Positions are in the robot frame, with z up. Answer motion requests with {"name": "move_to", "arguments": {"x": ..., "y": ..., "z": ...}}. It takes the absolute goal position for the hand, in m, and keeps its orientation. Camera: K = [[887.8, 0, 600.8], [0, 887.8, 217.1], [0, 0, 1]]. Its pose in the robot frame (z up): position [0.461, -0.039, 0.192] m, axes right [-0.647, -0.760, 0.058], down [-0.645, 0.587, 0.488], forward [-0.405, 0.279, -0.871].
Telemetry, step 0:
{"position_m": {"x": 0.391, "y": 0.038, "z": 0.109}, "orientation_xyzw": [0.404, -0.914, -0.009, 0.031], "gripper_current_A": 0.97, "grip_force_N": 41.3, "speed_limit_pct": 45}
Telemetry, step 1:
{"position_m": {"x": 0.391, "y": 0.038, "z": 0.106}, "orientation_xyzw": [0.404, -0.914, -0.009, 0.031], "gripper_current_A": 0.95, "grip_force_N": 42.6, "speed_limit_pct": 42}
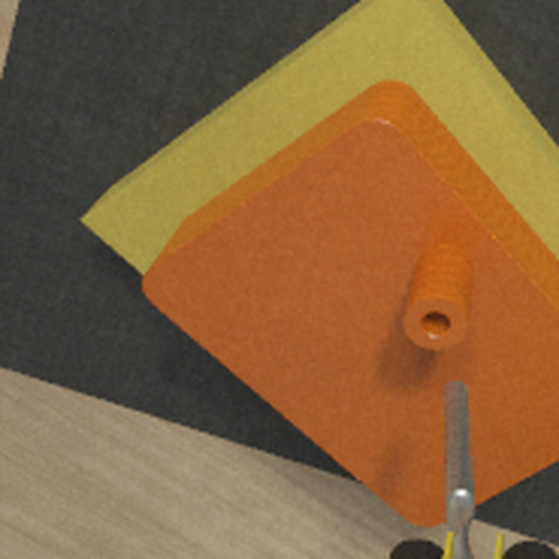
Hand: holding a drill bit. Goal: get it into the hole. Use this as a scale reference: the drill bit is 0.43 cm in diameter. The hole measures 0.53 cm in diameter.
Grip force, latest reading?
42.6 N

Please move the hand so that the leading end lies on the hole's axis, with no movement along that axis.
{"name": "move_to", "arguments": {"x": 0.397, "y": 0.038, "z": 0.106}}
